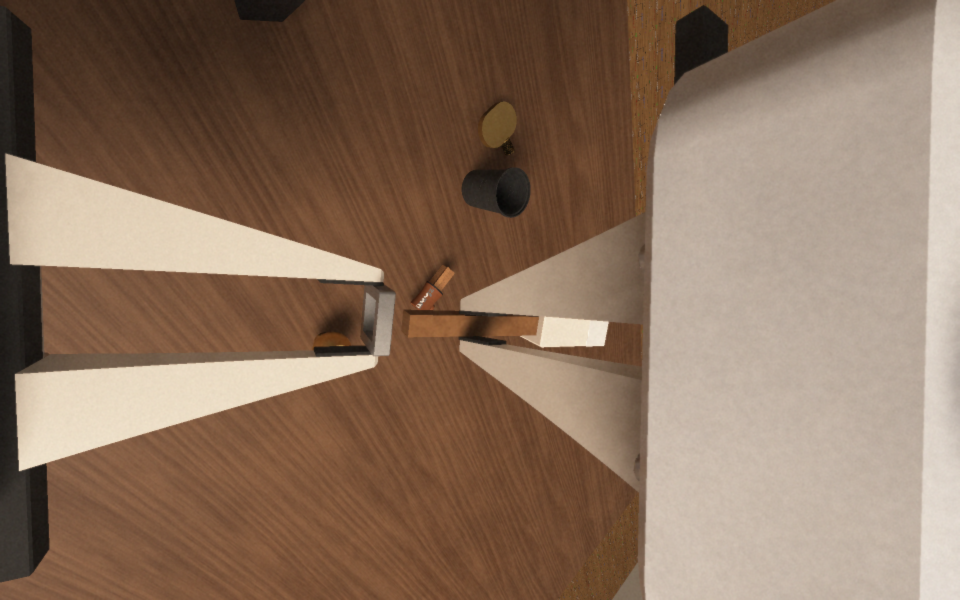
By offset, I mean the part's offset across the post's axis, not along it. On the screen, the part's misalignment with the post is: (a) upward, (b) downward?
(a) upward
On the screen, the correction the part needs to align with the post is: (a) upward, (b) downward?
(b) downward
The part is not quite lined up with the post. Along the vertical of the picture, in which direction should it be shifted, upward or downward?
Downward
